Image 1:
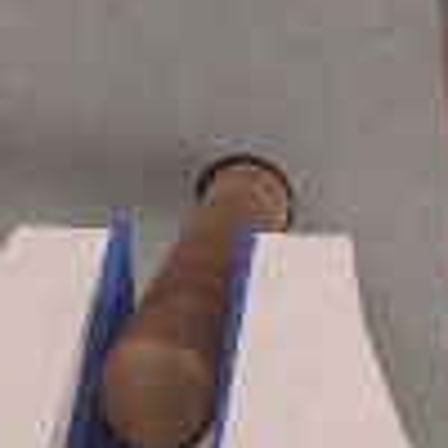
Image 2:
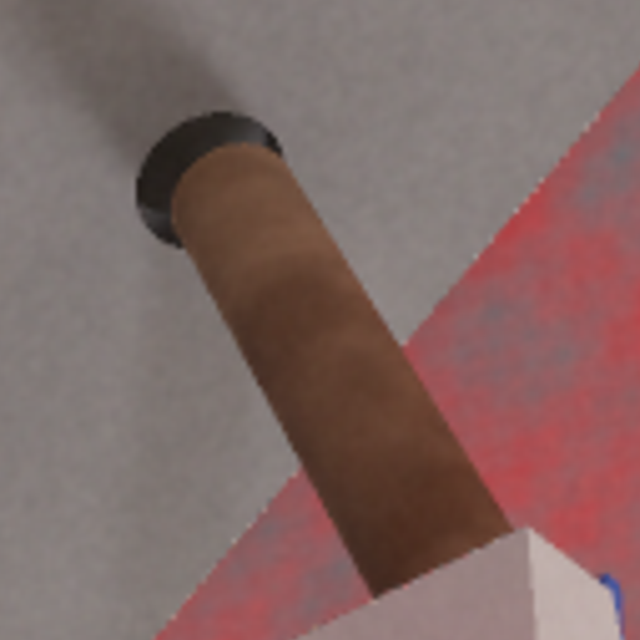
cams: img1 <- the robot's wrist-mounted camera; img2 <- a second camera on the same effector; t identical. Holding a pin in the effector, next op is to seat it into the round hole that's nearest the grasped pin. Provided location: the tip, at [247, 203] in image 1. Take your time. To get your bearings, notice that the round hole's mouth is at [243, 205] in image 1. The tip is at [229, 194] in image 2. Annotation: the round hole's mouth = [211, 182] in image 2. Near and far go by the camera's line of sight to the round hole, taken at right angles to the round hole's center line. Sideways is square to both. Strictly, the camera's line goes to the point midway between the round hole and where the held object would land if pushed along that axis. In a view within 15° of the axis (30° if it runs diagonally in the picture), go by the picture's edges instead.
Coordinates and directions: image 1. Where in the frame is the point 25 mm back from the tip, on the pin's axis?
[211, 280]

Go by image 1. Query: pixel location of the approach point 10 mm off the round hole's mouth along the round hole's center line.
[230, 232]

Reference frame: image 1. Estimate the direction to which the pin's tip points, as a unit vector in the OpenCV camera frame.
[0.03, -0.26, 0.97]

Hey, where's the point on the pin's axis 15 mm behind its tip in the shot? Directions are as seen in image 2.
[333, 374]

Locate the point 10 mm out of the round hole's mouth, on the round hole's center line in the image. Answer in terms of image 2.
[276, 296]

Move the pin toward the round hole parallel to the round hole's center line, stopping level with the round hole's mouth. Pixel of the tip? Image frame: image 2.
[221, 181]

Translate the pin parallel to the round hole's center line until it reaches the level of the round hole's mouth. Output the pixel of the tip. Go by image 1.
[248, 200]

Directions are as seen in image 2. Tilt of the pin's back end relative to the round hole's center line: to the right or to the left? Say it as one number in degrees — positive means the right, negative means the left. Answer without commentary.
0.0

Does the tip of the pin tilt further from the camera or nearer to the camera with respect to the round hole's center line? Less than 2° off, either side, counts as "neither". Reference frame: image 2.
neither

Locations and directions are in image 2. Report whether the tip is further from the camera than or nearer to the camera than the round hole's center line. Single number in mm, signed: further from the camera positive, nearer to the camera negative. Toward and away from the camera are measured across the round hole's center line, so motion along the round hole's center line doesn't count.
0.3
